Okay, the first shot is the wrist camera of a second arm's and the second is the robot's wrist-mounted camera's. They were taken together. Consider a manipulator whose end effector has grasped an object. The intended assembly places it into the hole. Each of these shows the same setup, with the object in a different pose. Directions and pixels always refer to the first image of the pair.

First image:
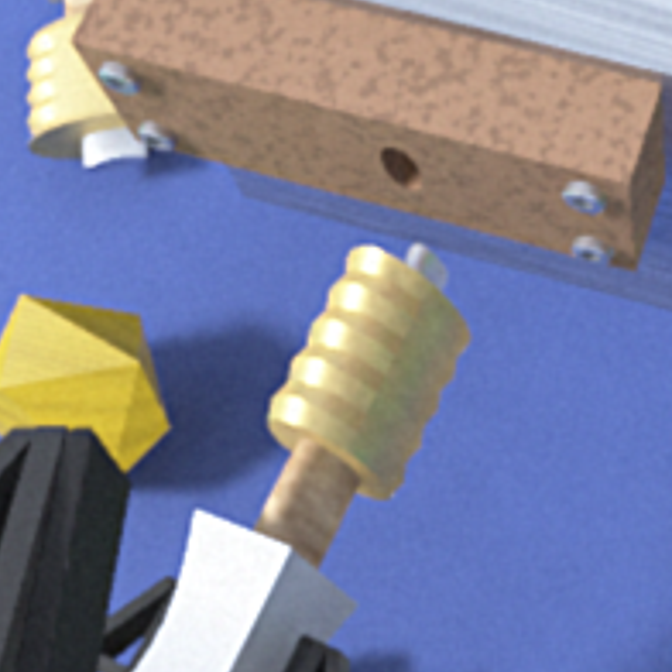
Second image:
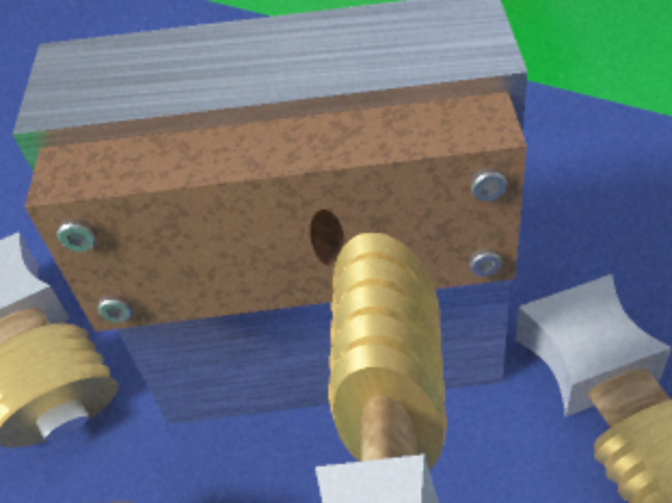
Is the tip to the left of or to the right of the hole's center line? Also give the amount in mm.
right, 8 mm
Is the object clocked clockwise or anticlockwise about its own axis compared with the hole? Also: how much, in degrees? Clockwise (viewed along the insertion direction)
anticlockwise, 7°
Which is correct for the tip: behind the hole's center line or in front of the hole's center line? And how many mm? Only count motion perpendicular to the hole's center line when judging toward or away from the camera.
in front, 3 mm
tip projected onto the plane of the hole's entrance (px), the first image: [462, 181]
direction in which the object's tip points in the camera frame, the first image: [0.37, -0.82, 0.43]
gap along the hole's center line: 12 mm

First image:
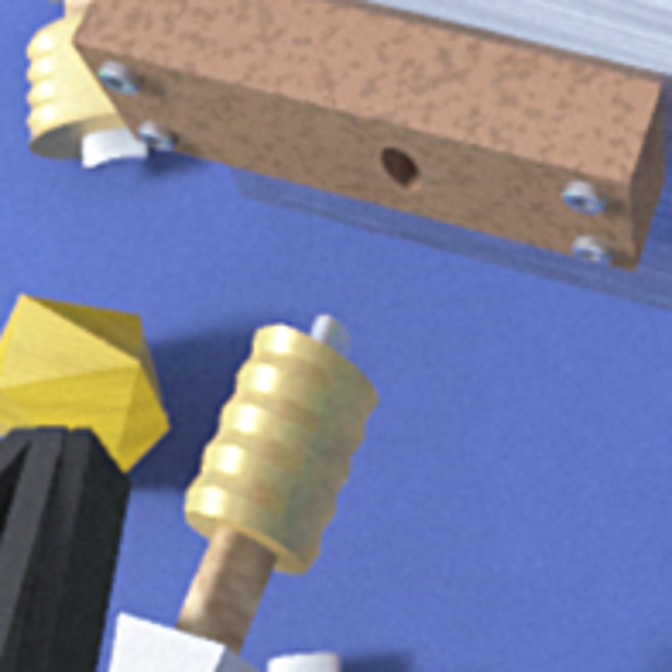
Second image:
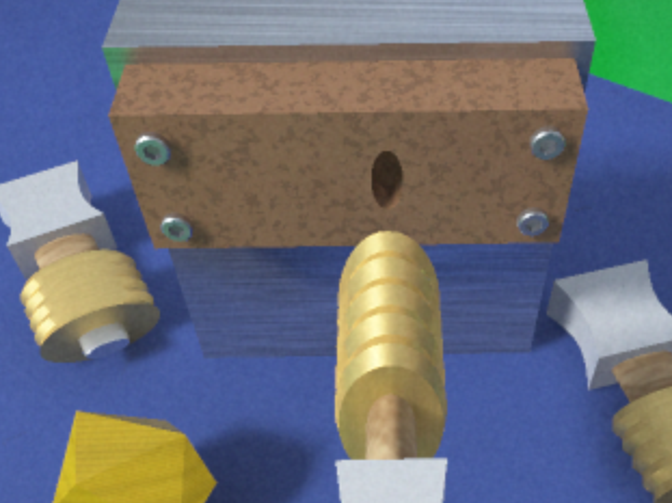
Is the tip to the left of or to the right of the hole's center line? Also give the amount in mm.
0 mm
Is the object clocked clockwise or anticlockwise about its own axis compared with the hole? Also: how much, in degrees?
0°
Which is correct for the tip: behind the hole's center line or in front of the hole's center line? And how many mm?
0 mm
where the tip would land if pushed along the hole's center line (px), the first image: [401, 168]
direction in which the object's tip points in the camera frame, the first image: [0.28, -0.85, 0.45]
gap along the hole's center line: 23 mm

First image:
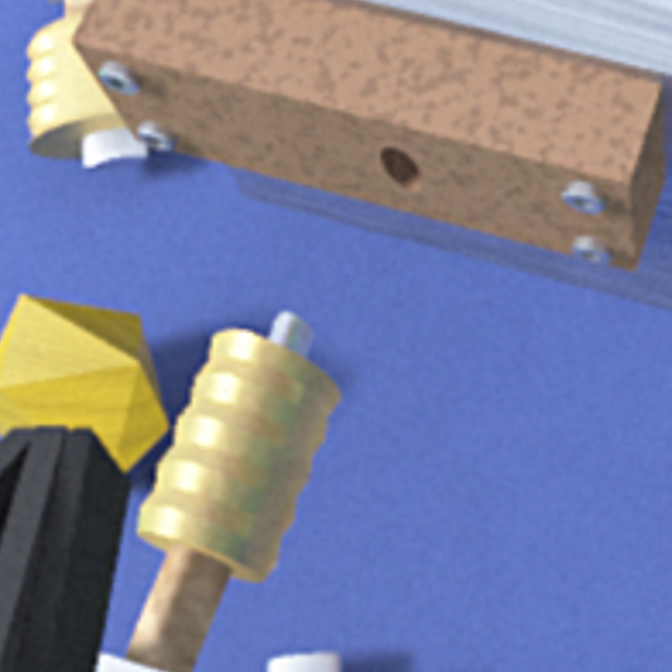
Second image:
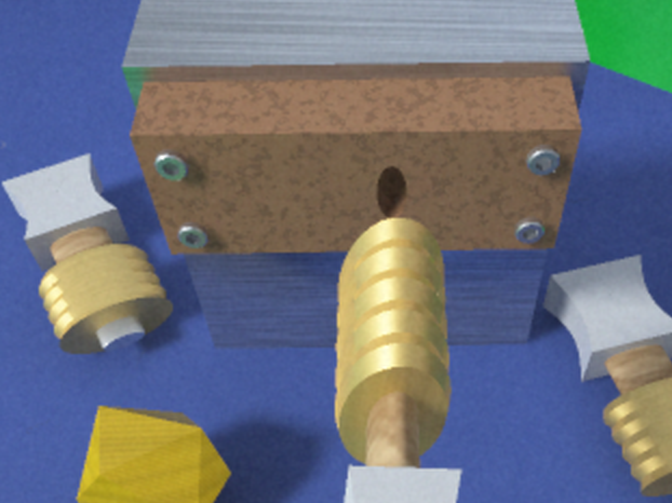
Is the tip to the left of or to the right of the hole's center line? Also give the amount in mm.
left, 4 mm
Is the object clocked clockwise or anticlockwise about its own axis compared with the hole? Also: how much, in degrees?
clockwise, 7°
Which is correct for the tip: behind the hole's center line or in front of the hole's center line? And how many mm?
in front, 11 mm
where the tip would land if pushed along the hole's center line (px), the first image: [381, 124]
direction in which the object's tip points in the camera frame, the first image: [0.28, -0.87, 0.41]
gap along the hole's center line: 27 mm

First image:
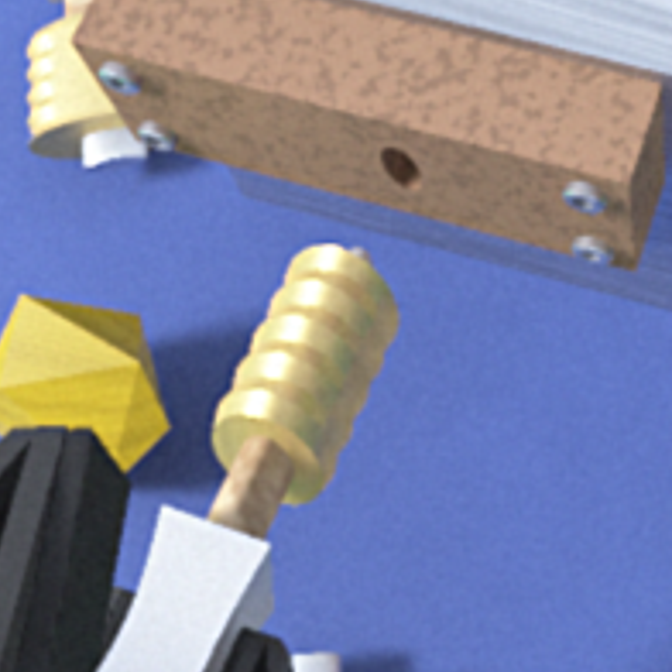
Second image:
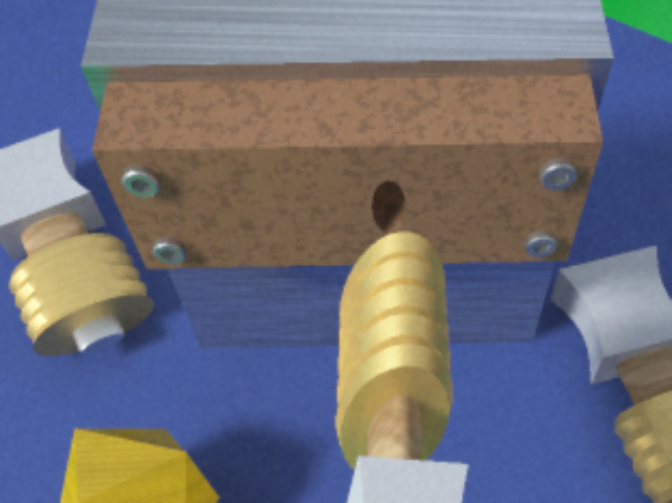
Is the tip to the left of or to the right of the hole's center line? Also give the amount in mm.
0 mm
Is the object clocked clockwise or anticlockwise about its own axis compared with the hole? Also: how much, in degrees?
clockwise, 10°
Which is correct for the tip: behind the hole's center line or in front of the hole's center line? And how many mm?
0 mm
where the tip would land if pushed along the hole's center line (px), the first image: [401, 167]
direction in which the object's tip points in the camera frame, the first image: [0.28, -0.77, 0.57]
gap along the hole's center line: 14 mm
